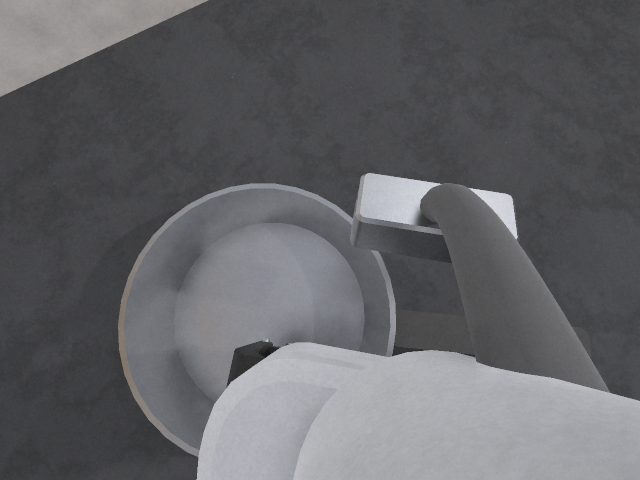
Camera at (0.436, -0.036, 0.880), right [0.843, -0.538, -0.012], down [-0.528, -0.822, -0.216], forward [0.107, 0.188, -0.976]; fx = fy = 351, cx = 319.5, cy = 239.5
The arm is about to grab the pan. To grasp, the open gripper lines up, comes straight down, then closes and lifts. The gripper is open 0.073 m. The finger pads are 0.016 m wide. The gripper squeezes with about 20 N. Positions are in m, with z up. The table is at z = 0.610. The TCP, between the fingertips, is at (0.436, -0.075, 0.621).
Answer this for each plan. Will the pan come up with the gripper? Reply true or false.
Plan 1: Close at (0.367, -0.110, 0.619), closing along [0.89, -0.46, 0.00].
false
